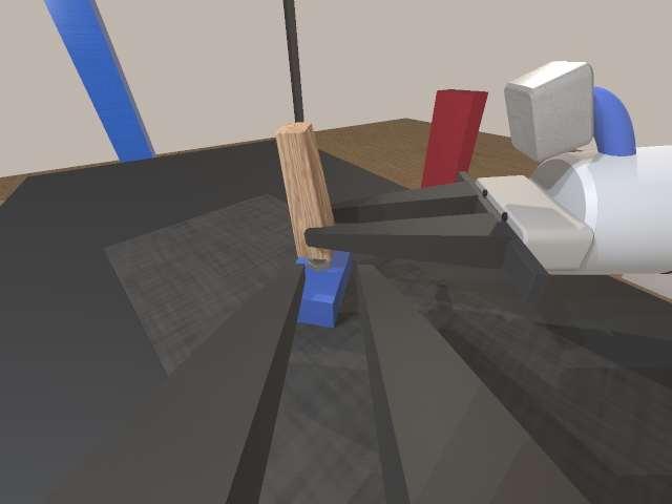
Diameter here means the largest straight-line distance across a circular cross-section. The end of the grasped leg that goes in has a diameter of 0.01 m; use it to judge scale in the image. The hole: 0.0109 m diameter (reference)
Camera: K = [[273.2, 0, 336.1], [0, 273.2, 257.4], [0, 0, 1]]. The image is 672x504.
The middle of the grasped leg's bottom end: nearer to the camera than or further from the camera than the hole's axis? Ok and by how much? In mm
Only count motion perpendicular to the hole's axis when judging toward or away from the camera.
nearer, 1.2 mm
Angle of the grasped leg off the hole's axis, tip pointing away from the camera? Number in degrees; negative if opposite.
7.4
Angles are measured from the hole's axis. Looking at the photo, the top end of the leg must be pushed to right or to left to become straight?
right
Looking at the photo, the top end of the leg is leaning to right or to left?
left
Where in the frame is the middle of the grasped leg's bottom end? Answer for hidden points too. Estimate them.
(320, 256)
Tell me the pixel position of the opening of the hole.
(319, 258)
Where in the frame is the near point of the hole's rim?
(319, 262)
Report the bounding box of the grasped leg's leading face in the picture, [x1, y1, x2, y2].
[314, 252, 326, 260]
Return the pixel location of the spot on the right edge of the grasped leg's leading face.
(326, 255)
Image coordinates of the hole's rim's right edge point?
(326, 258)
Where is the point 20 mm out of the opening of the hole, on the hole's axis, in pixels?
(317, 236)
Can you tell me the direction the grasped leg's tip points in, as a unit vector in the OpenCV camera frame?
[0.11, 0.72, 0.69]
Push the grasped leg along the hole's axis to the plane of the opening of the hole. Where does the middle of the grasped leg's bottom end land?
(320, 259)
